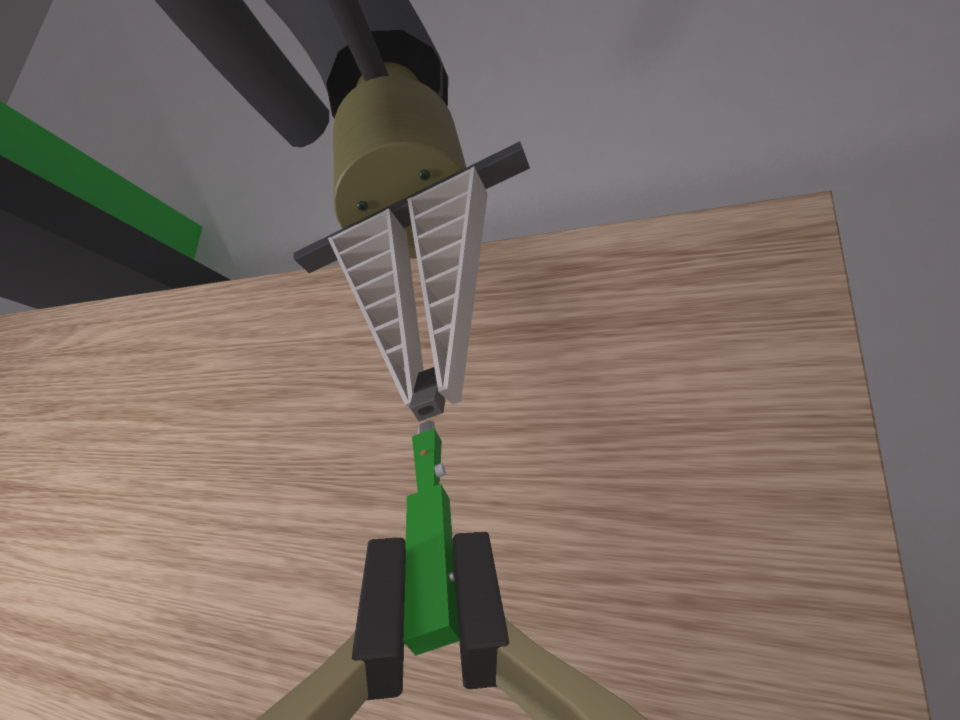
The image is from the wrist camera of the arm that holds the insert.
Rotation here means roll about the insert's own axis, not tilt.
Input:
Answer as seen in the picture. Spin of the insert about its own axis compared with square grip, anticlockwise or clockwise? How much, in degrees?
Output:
anticlockwise, 23°
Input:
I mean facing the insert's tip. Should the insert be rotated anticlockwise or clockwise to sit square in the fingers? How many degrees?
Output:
anticlockwise, 23°
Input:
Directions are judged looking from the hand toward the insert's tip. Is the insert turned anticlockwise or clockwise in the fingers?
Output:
anticlockwise
